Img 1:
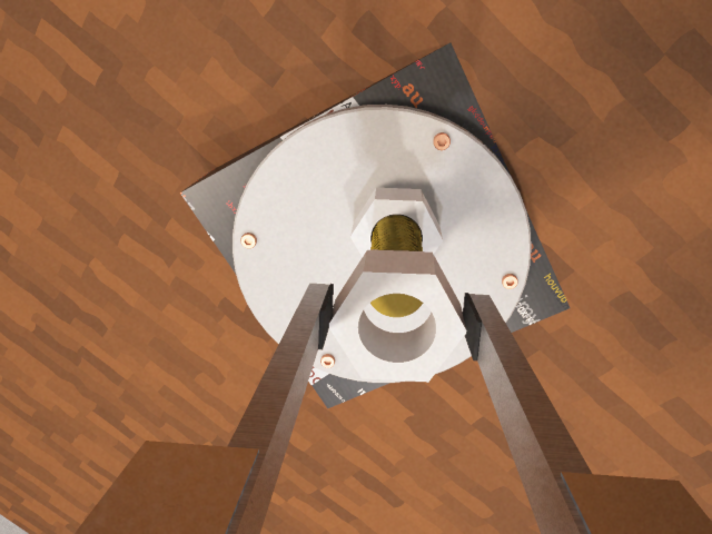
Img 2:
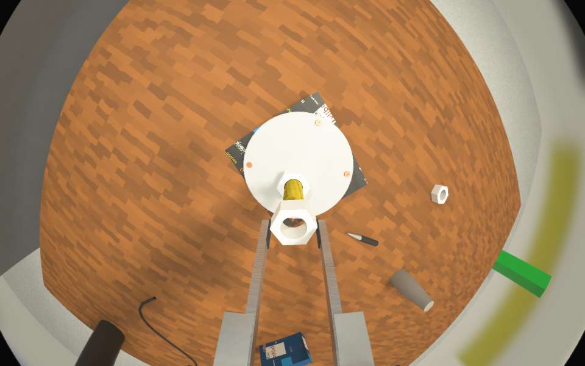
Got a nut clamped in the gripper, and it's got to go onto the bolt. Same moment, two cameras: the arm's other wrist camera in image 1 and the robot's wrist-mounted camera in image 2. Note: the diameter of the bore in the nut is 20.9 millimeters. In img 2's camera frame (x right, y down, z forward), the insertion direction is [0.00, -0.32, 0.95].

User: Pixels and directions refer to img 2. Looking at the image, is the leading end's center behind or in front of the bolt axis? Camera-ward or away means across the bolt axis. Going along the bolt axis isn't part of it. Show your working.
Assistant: Img 2: leading end at [293, 217], bolt at [293, 205]
Img 1: leading end at [397, 301], bolt at [396, 292]
Let g be the gap along the axis, d the offset away from img 2's camera, and s the offset to the right in img 2
s ≈ -0.1 mm
In img 2 it looks 9.4 mm out along the axis: 0.42 g + 0.91 d = 9.4
In img 1 it looks 2.7 mm out along the axis: 0.45 g - 0.89 d - 0.06 s = 2.7
Solving: g = 13.8 mm, d = 4.0 mm
Answer: behind
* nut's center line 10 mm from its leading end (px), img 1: [397, 316]
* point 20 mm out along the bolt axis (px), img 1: [396, 323]
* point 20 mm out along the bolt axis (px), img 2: [293, 216]
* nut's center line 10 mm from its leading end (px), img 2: [293, 223]
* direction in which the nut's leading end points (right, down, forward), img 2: [-0.01, -0.35, 0.94]
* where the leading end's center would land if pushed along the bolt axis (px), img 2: [293, 209]
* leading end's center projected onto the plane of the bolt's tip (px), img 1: [397, 281]
